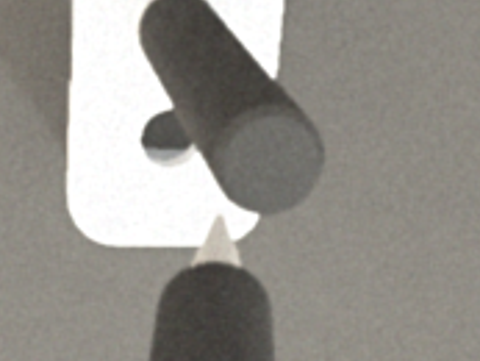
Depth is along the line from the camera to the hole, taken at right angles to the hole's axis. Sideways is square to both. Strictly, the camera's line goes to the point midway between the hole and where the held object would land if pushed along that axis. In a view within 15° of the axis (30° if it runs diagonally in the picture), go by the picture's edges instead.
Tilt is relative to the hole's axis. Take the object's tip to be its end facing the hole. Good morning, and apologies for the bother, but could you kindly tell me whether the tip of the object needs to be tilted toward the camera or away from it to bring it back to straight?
Toward
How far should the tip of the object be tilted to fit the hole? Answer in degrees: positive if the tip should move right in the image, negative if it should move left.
-8.9°
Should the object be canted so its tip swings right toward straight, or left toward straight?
Left
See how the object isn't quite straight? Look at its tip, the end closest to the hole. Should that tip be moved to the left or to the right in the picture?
Left
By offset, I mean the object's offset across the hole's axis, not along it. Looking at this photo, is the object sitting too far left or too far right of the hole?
It's sitting too far right.
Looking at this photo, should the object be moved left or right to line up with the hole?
It should be moved left.
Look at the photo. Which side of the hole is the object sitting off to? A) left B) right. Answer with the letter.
B
